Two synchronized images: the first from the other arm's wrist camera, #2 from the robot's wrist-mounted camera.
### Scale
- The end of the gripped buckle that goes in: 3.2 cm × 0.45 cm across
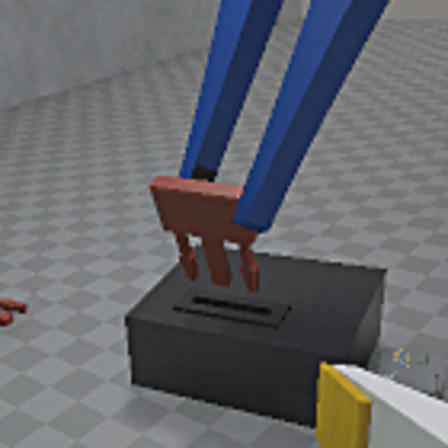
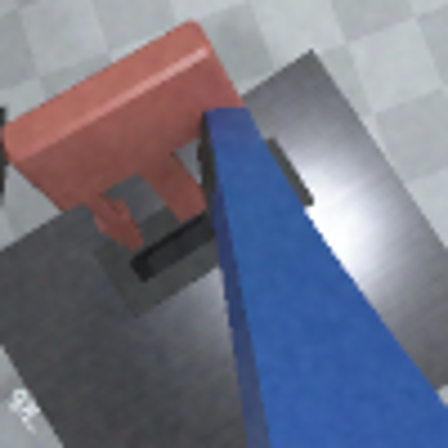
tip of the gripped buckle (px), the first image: (223, 282)
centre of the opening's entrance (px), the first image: (230, 305)
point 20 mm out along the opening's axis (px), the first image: (229, 260)
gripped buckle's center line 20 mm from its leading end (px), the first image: (213, 246)
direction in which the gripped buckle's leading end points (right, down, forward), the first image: [0.28, 0.61, 0.74]
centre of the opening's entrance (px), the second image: (204, 228)
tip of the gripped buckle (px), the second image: (192, 205)
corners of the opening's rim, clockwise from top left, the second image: (127, 260), (265, 171), (281, 195), (142, 284)
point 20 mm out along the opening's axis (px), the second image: (195, 227)
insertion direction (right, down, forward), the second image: [0.18, 0.24, 0.96]
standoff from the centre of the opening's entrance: 12.3 mm
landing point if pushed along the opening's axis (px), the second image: (197, 207)
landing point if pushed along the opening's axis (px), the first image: (224, 310)
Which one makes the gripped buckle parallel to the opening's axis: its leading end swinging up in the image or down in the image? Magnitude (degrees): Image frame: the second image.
19° up
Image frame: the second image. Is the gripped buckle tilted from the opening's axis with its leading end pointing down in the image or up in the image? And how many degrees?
19° down
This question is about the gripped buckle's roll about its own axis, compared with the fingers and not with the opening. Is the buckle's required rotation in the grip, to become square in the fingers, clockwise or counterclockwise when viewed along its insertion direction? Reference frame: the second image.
Clockwise
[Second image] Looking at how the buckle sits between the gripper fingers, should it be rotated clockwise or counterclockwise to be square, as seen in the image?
Clockwise
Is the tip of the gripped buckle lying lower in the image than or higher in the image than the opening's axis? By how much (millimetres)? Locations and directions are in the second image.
4.2 mm higher
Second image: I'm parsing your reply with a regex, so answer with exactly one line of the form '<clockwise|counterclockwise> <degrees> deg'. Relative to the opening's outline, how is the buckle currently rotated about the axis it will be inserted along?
clockwise 4 deg
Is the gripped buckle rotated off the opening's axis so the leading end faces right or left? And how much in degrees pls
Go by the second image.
11° right
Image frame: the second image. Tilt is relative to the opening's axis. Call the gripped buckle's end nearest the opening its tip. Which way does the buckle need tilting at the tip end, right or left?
Left
